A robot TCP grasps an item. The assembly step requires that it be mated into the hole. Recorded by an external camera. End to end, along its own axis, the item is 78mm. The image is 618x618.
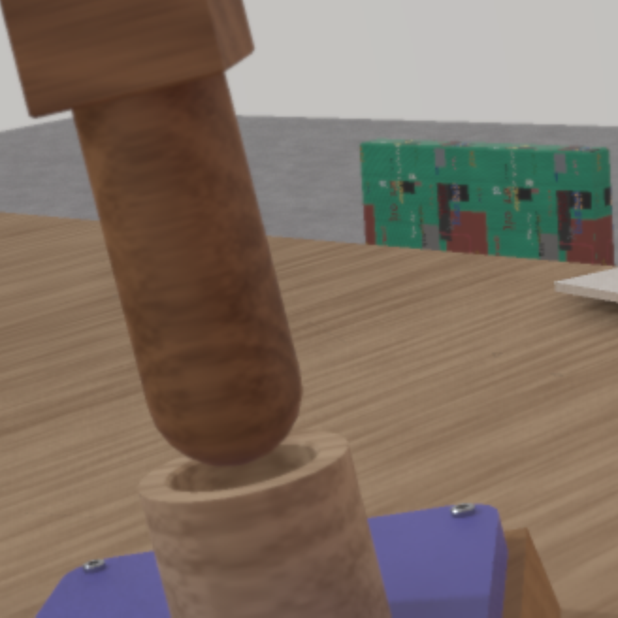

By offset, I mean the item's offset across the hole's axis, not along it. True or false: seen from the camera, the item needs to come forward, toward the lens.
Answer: False

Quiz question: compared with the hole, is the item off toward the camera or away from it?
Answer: Toward it
